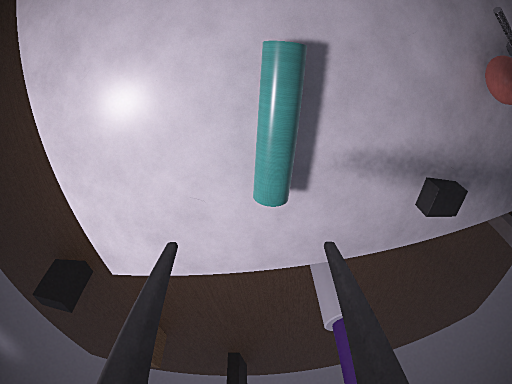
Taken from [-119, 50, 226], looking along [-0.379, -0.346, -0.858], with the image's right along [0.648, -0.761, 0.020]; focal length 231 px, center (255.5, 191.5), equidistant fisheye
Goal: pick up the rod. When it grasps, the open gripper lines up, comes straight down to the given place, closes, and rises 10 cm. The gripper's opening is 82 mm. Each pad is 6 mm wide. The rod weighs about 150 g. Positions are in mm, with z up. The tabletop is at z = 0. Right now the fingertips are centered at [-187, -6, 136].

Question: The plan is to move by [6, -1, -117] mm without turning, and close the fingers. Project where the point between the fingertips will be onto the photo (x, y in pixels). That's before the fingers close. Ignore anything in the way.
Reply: [255, 156]

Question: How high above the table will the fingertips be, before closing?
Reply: 18 mm

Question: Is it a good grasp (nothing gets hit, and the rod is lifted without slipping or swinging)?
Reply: Yes
